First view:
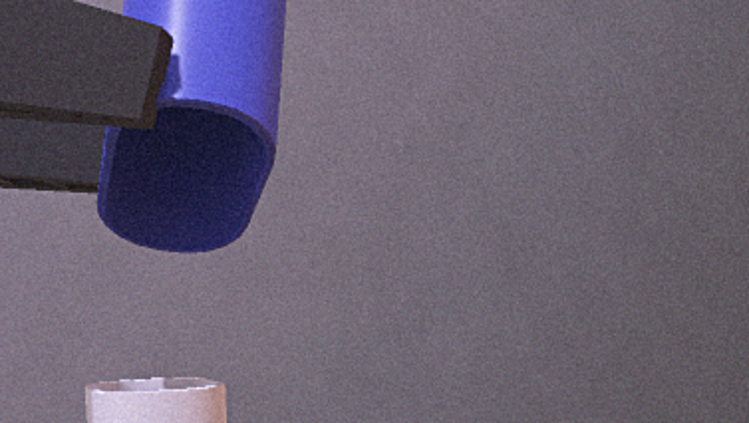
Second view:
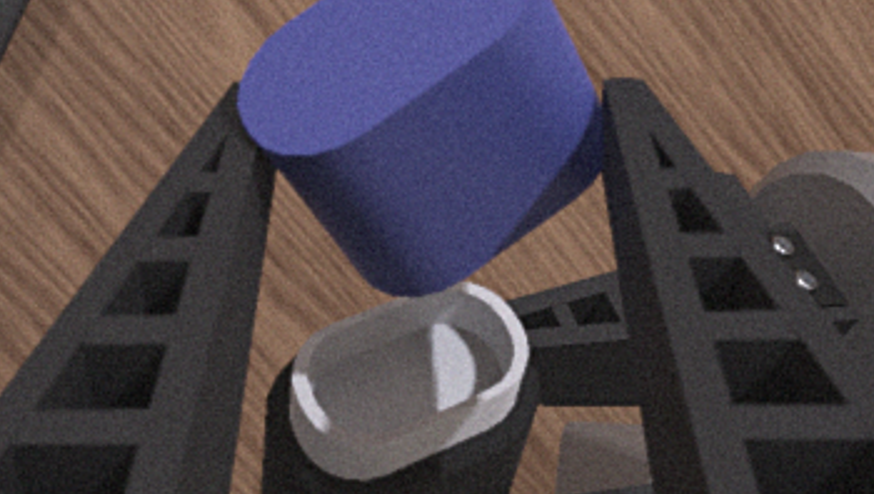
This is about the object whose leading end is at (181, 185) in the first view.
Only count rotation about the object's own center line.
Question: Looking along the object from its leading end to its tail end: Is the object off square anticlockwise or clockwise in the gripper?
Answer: Clockwise

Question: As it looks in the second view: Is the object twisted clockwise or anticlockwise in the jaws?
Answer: Anticlockwise

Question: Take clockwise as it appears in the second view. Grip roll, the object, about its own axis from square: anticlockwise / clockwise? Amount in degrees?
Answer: Anticlockwise, 28°

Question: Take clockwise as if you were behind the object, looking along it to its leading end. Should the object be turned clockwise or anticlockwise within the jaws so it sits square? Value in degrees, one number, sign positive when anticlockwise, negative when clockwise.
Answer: -28
